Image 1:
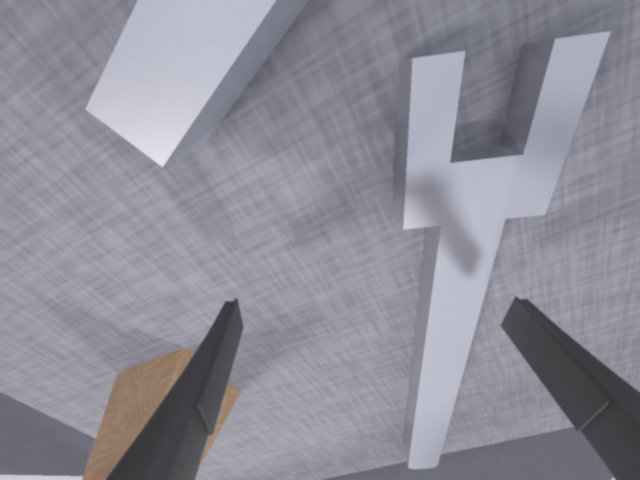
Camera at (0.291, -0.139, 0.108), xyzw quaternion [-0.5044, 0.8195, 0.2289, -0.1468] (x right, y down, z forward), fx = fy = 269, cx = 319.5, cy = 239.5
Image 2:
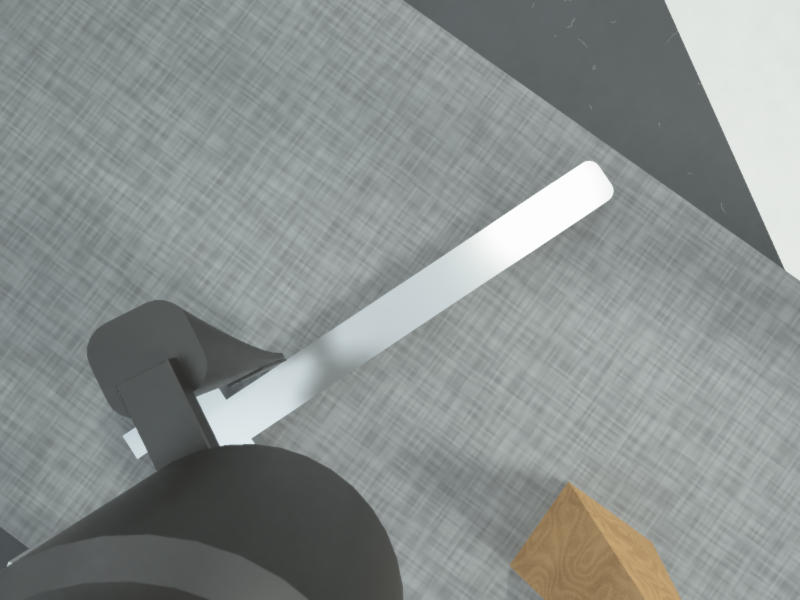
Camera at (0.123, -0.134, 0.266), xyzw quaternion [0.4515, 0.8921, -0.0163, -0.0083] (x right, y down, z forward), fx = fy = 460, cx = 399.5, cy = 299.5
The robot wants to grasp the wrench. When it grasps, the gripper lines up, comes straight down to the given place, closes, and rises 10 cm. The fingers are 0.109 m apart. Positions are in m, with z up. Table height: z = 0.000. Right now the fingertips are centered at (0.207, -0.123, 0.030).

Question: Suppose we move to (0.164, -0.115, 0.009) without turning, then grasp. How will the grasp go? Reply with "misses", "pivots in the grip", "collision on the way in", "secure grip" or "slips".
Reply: secure grip
